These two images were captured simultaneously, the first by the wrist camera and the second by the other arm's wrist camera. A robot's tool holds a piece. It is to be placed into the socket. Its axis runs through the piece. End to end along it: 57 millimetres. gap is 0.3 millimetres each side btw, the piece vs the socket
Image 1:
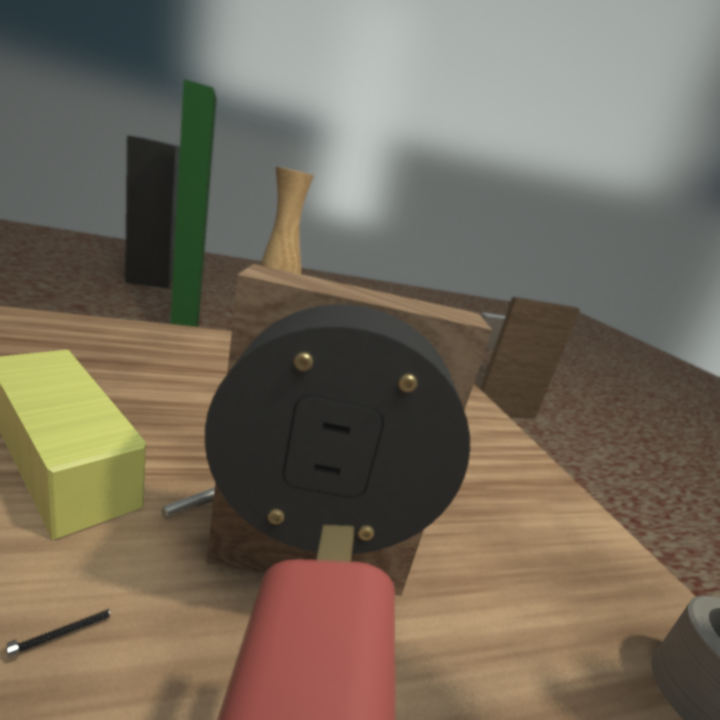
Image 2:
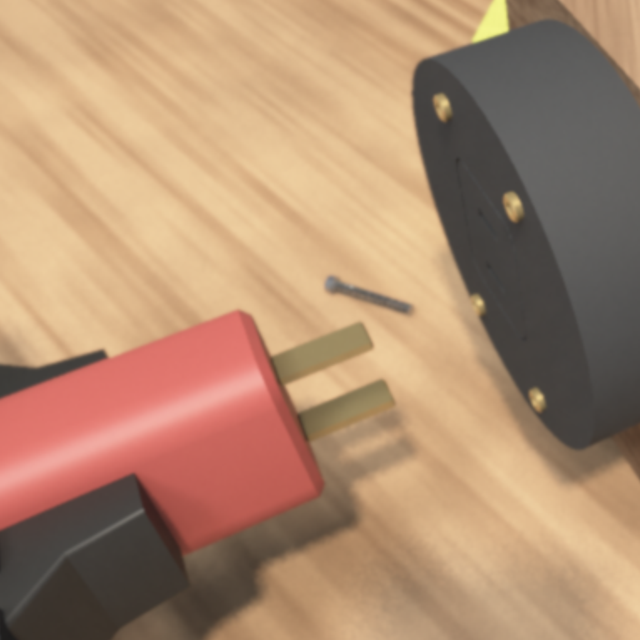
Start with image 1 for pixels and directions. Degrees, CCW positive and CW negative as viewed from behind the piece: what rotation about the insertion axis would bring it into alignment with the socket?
-12°

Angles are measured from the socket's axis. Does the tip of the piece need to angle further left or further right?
Further left

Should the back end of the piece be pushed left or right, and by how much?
Right, 2°

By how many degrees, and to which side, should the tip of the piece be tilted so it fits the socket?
2° to the left

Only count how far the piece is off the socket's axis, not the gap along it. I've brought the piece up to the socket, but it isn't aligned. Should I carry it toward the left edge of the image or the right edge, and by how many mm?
The left edge, 4.6 mm

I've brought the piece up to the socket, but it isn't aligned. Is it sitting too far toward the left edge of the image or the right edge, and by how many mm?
The right edge, 4.6 mm

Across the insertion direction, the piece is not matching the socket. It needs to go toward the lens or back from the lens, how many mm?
Toward the lens, 9.4 mm.
